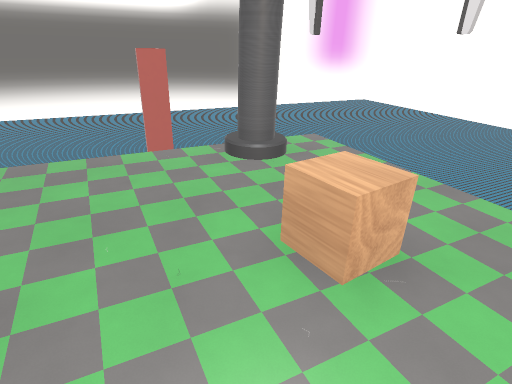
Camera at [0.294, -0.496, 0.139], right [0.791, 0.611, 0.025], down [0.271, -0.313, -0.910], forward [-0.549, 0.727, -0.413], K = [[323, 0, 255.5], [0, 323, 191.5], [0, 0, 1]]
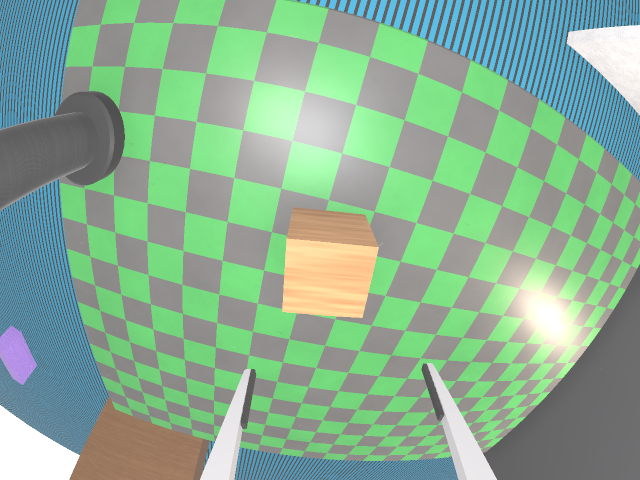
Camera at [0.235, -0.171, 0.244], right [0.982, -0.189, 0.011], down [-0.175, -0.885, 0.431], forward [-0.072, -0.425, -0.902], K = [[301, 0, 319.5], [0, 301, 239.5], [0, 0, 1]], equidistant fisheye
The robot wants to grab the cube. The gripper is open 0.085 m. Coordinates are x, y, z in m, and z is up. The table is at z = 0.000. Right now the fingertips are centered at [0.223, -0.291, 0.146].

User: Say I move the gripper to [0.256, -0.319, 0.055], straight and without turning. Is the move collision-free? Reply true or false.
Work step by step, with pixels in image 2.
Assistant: Path of the gripper's tip: [340, 372] to [378, 298]
Height above the table: 0.146 m to 0.055 m
After 0.092 m, a finger hits the cube at [319, 306].
Answer: false

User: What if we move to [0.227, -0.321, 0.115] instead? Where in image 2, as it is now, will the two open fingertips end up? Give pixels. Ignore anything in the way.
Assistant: [283, 363] and [413, 358]

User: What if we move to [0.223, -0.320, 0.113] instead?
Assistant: [278, 360] and [407, 356]
